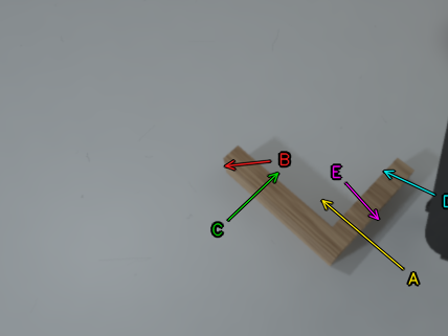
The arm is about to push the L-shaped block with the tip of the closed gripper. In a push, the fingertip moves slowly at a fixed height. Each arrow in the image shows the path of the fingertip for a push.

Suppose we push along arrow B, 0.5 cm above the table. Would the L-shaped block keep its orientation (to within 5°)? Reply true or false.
false
